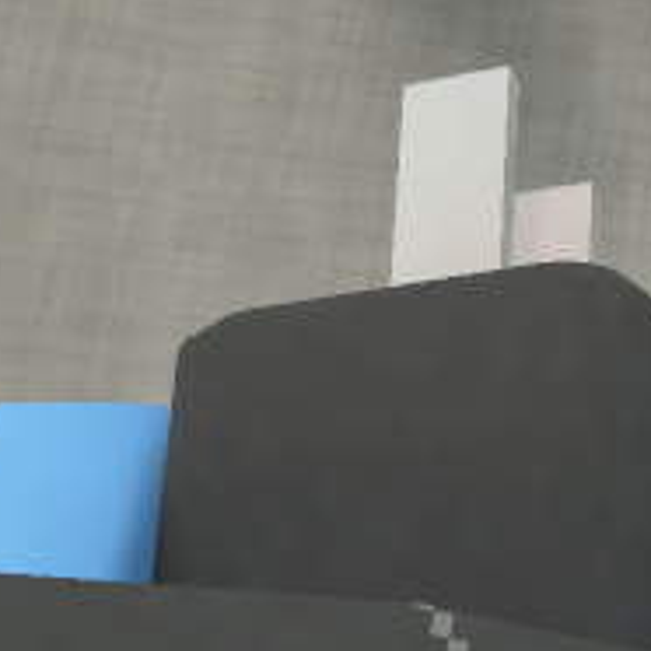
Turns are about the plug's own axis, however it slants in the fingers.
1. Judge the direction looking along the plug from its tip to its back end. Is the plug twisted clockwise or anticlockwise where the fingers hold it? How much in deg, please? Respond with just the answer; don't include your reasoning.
18° clockwise

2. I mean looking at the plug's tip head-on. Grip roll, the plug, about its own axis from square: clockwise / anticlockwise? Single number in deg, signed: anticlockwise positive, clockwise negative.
-18

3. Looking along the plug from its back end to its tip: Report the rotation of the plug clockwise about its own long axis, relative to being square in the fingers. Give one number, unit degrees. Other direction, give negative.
-18
